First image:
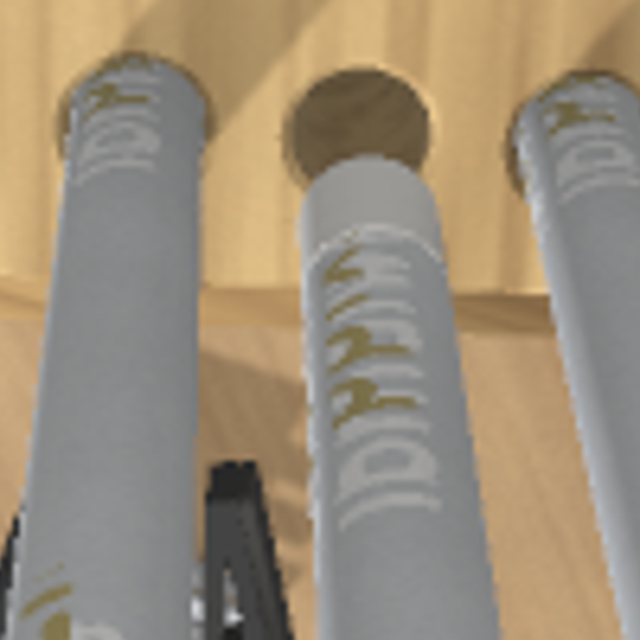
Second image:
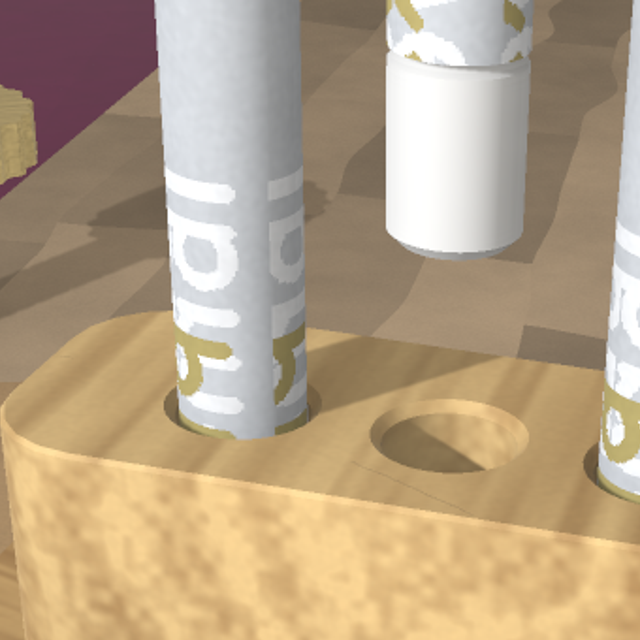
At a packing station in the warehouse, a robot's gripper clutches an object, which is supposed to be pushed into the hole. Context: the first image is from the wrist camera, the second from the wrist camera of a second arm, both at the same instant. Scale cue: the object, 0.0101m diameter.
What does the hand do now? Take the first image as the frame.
It's lined up and straight, so slide it straight in.
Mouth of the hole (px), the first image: (361, 139)
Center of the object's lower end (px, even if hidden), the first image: (368, 218)
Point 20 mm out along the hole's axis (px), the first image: (371, 241)
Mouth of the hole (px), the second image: (449, 434)
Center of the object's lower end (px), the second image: (454, 239)
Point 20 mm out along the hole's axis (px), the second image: (456, 191)
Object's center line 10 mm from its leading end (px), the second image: (457, 107)
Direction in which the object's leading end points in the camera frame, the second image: [-0.06, 0.86, 0.51]
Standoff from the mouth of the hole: 16.2 mm
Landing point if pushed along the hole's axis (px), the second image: (448, 433)
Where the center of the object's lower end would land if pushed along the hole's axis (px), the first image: (360, 137)
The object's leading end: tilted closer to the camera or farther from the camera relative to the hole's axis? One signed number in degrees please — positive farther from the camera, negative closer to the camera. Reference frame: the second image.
0
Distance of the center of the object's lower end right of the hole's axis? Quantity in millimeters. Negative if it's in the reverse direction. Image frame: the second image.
-0.1
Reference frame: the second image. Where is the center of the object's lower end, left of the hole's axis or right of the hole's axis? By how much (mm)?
Left, 0.1 mm
